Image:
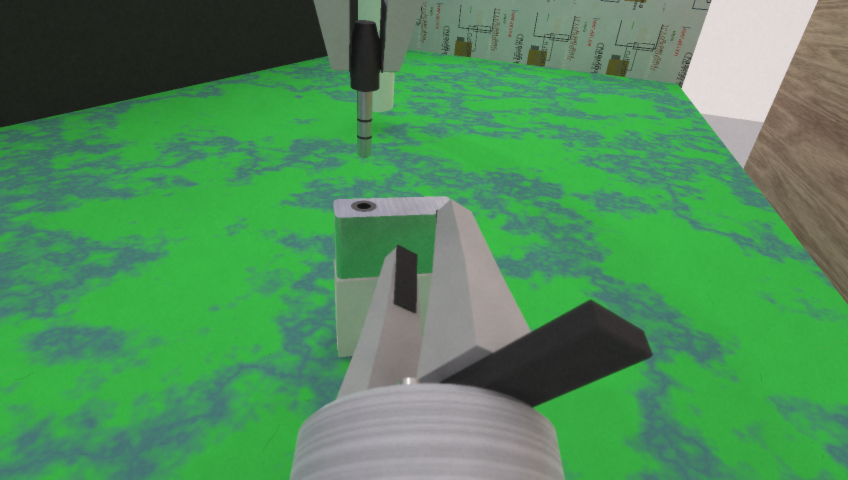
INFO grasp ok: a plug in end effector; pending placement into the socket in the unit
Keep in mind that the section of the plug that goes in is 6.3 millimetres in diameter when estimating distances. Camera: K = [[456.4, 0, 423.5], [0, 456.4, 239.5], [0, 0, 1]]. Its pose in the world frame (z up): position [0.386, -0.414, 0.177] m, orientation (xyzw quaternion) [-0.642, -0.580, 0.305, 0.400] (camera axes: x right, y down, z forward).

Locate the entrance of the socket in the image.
[363, 206]

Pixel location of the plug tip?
[364, 155]

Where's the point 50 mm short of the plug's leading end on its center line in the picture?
[365, 33]

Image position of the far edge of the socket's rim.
[363, 203]

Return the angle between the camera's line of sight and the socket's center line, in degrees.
64°

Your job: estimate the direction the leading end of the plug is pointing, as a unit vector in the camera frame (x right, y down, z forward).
[-0.08, 0.82, 0.57]

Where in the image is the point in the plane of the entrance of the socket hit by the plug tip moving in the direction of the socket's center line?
[363, 206]

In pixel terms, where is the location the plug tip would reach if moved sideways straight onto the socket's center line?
[364, 155]

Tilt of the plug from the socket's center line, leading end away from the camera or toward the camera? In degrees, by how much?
away, 5°

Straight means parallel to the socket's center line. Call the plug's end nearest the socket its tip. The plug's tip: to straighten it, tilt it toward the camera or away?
Toward, by 5°.

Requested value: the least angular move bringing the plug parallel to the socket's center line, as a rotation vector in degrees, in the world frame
[0, -5, 0]

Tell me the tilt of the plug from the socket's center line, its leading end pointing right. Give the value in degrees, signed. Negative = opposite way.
0

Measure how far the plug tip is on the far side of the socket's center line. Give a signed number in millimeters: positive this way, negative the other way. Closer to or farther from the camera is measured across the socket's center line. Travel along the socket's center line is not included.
0.0

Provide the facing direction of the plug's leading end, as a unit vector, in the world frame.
[-0.09, 0.00, -1.00]

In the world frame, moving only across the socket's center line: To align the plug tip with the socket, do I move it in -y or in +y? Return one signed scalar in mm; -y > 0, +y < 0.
0.0

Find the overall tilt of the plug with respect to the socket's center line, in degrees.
5°
